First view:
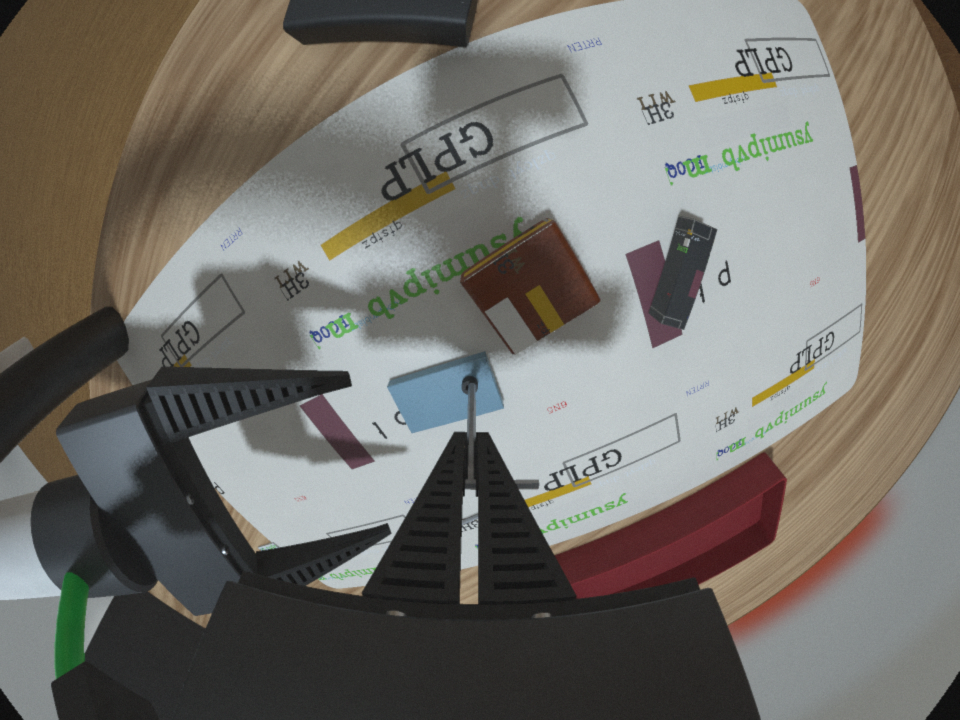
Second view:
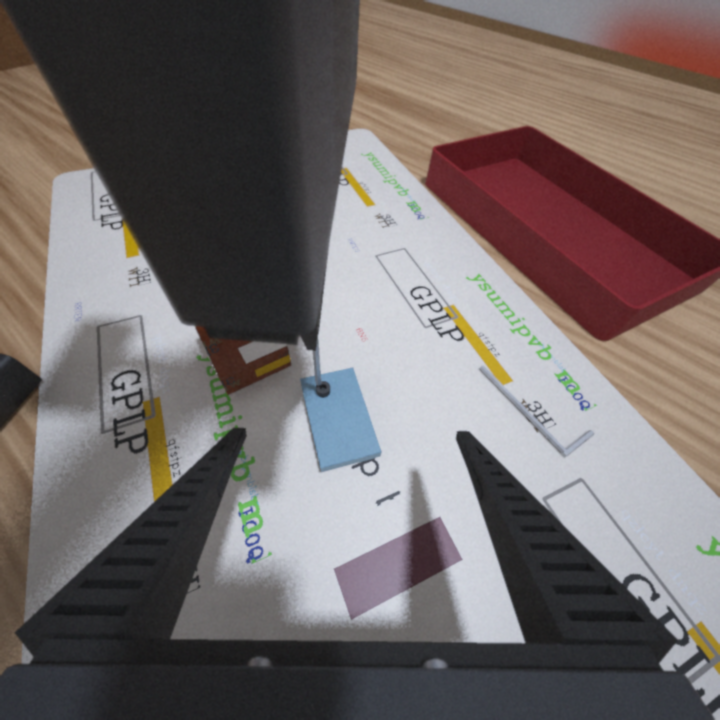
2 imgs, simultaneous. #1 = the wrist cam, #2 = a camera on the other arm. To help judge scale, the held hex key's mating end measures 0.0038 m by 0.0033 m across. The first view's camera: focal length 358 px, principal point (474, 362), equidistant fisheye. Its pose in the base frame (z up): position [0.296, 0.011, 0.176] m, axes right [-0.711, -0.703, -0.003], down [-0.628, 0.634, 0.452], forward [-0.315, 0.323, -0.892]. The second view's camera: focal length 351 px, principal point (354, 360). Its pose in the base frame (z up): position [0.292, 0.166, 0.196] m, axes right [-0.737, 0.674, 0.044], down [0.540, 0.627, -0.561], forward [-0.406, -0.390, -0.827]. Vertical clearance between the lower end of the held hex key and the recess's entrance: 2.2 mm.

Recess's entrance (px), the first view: (469, 388)
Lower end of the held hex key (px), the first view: (472, 385)
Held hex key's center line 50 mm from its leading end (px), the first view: (471, 448)
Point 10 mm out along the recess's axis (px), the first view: (469, 398)
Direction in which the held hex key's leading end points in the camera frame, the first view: [0.00, -0.45, 0.89]
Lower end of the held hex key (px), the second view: (318, 382)
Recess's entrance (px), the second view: (323, 387)
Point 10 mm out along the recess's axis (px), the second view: (322, 378)
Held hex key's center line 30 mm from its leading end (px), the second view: (316, 353)
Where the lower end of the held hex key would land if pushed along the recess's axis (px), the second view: (318, 384)
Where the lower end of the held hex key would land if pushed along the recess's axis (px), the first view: (472, 383)
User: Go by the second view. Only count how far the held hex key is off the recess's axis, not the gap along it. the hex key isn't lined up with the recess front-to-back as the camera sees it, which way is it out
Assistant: back, away from the camera
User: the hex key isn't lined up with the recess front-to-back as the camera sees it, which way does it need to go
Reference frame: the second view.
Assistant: forward, toward the camera
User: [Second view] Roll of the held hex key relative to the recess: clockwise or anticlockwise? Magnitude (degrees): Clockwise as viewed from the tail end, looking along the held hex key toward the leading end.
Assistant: Unclear from this view: probably between 29.0 deg clockwise and 7.0 deg anticlockwise. A closer look or another angle would help.
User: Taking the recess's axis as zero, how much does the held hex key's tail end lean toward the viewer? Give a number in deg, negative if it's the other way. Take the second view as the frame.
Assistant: -0.1
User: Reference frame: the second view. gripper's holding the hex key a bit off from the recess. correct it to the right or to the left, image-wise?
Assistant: to the right
